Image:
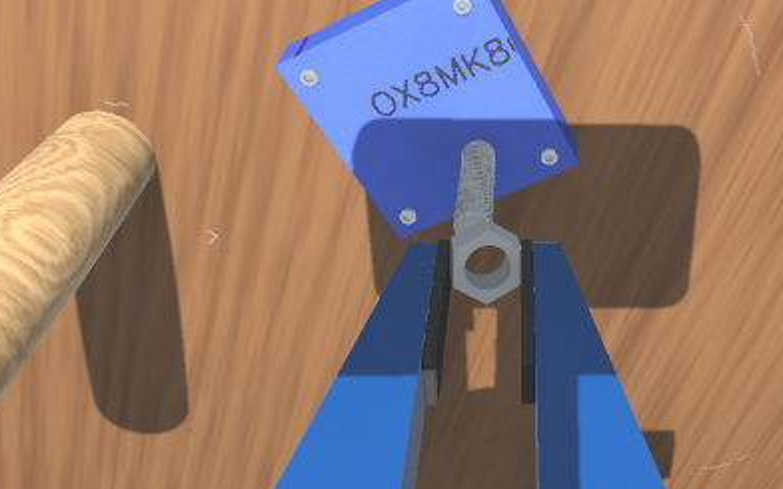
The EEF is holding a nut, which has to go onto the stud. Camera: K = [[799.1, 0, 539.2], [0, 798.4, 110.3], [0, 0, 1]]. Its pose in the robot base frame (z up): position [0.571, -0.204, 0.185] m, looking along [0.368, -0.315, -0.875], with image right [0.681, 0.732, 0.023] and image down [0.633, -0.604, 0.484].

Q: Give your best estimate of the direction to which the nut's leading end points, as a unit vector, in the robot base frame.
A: [0.08, -0.32, -0.95]

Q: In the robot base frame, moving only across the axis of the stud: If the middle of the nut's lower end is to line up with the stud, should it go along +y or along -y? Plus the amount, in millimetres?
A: -y, 1.5 mm

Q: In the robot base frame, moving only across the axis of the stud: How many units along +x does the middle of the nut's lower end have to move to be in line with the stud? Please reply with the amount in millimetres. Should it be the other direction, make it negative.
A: -2.0

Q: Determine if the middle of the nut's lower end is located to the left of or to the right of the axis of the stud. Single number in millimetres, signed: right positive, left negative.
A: 2.4

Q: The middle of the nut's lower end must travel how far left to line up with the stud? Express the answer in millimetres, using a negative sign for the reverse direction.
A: 2.4

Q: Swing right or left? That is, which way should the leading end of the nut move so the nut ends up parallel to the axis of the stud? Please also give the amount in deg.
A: right, 8.4 degrees

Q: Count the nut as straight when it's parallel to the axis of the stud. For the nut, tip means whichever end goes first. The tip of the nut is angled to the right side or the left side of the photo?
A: It is angled to the left side.

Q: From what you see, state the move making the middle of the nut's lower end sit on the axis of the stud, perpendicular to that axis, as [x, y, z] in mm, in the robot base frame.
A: [-2.0, -1.5, 0.0]

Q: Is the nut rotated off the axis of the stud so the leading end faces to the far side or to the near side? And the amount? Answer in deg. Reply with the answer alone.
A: far side, 17.1 degrees

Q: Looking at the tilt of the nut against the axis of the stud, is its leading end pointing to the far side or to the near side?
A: far side

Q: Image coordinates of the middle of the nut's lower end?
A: (483,253)

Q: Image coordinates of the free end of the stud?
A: (472,228)

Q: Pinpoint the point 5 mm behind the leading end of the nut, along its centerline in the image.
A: (486,263)

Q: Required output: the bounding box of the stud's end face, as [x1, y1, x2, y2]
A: [453, 213, 491, 243]

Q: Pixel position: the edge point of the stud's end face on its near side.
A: (473,213)

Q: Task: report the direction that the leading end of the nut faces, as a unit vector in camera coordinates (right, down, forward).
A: [-0.20, -0.21, 0.96]

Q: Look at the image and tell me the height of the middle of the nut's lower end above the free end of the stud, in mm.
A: 7.5 mm

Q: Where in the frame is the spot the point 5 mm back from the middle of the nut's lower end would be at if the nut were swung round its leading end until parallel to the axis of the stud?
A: (482,270)

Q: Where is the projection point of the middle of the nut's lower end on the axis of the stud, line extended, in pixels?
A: (470,252)

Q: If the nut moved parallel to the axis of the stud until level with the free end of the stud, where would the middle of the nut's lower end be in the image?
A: (484,230)
